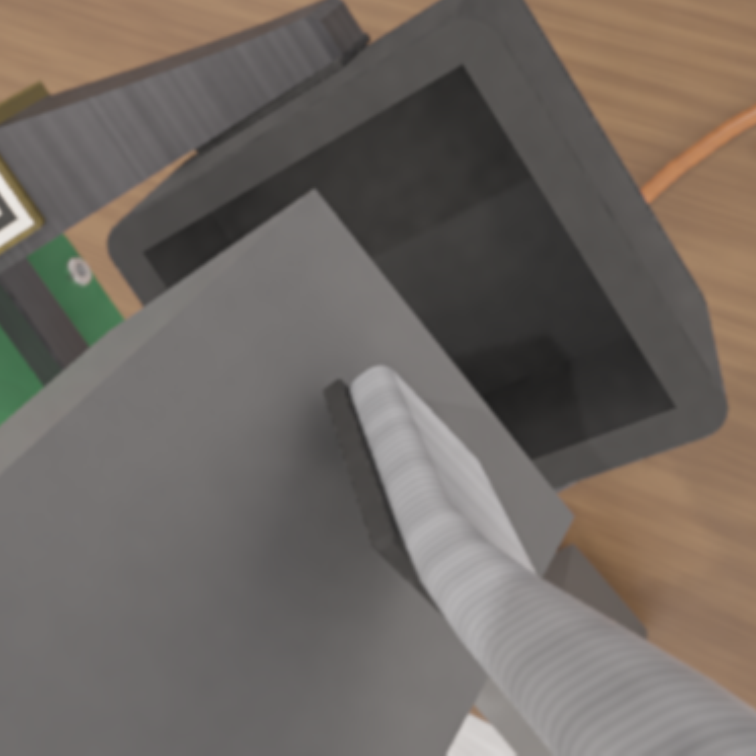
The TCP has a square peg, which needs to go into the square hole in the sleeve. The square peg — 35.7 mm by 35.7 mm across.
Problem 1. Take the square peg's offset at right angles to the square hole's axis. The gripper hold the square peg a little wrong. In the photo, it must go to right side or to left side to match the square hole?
Right side

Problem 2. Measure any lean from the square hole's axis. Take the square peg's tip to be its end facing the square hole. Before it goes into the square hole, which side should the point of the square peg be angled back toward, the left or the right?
It should be angled back toward the left.

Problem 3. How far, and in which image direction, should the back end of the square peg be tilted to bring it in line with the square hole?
12.5° to the right

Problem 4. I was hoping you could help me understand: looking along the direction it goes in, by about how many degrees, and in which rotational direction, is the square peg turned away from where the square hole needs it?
7.2° counterclockwise

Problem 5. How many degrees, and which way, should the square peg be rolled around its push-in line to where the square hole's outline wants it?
7.2° clockwise.

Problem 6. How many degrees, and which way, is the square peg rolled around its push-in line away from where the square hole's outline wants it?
7.2° counterclockwise.

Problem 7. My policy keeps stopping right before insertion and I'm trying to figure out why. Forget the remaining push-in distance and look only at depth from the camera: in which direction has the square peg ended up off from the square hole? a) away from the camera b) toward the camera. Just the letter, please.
a

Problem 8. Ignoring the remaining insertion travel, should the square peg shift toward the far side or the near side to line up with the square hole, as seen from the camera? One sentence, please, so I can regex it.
It should shift toward the near side.

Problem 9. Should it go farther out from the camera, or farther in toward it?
Farther in toward the camera, 4.4 mm.

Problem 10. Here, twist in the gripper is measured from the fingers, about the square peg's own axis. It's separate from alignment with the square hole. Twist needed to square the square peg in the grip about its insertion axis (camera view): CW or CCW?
CCW

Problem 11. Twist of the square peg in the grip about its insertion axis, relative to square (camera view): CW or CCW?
CW

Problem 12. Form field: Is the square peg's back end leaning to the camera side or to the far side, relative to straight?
The back end leans 15.0° to the far side.

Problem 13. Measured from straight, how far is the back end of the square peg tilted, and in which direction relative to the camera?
15.0°, away from the camera
